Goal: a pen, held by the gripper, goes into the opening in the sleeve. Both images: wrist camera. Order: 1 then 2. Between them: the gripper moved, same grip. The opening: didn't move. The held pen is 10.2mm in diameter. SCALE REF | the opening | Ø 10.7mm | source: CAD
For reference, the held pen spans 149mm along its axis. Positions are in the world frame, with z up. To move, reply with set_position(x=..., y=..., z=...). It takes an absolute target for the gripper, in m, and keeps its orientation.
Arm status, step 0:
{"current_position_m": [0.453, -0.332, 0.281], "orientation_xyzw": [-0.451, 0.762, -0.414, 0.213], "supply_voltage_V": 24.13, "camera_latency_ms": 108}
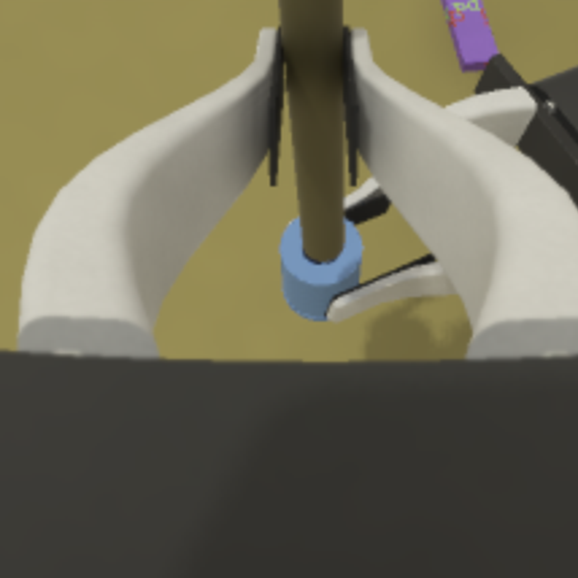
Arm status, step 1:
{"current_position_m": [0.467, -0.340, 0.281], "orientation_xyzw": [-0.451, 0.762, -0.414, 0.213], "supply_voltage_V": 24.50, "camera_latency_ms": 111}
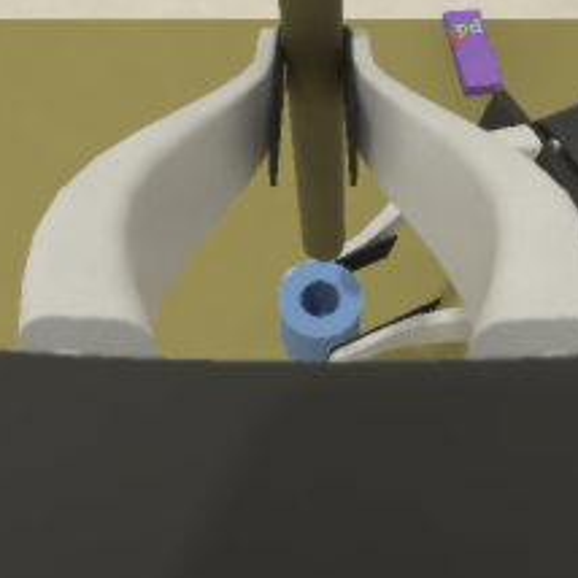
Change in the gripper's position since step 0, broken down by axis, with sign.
[0.014, -0.008, 0.000]
